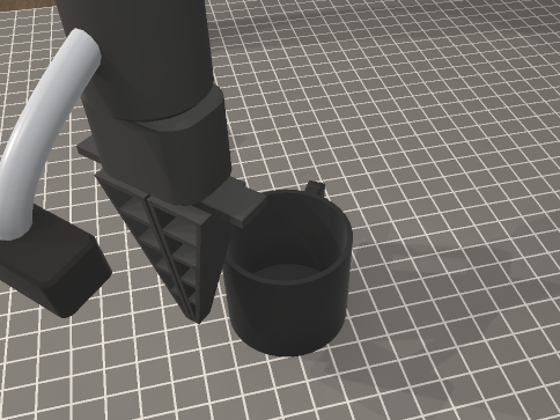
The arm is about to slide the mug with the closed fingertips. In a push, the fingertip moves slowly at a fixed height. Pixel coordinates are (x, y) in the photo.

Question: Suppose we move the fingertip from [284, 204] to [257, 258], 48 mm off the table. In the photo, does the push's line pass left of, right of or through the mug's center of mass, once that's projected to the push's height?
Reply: Left of it

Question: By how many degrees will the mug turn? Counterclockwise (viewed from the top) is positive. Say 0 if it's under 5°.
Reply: 27
